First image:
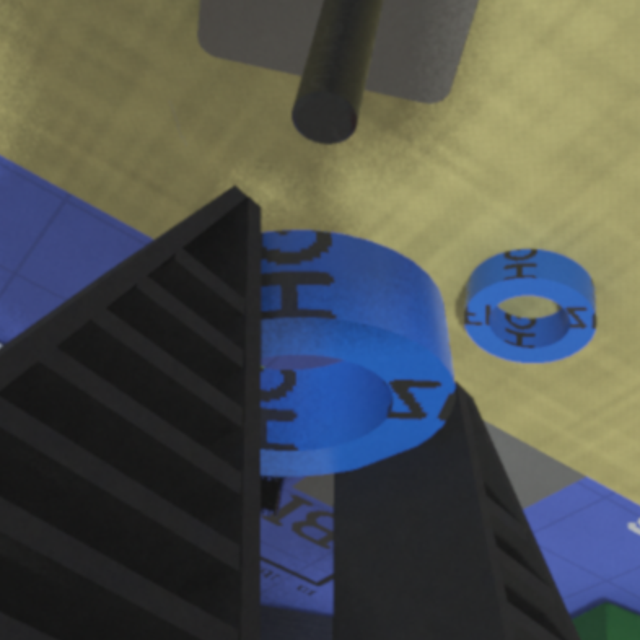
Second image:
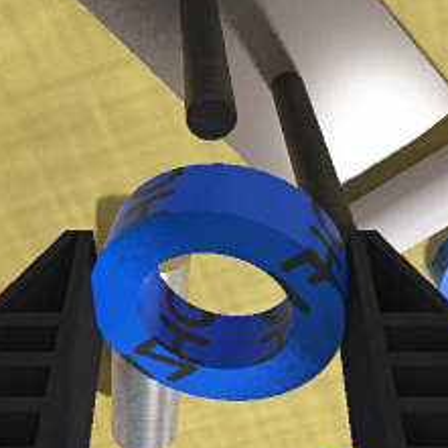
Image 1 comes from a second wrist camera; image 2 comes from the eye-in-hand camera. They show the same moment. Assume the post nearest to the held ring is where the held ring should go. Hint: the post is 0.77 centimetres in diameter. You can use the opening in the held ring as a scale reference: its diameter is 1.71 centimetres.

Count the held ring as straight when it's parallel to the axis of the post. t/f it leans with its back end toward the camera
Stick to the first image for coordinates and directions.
false

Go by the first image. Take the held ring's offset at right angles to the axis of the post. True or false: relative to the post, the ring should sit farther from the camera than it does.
True

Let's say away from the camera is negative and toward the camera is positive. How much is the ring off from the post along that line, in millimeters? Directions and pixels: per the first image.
+2.2 mm

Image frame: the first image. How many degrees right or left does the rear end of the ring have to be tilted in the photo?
12° left.

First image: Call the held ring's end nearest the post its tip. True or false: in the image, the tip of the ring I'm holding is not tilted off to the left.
False

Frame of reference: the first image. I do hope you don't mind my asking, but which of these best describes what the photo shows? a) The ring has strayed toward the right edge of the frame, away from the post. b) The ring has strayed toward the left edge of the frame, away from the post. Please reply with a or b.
a
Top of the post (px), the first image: (323, 122)
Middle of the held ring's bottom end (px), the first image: (292, 322)
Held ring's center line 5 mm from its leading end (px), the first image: (293, 369)
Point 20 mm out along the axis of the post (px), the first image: (293, 244)
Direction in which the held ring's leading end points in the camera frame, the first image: [-0.03, -0.79, 0.61]
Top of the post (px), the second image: (211, 119)
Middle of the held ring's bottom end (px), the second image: (226, 261)
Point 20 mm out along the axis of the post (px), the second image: (219, 189)
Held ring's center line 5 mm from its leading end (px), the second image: (220, 291)
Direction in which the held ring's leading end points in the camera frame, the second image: [0.15, -0.59, 0.79]
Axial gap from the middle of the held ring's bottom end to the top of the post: 31.6 mm
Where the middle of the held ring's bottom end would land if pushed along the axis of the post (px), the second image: (212, 136)
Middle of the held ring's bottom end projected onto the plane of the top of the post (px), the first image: (341, 111)

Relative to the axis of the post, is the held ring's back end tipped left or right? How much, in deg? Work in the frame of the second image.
13 degrees left

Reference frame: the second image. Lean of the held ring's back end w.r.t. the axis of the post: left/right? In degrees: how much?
13 degrees left
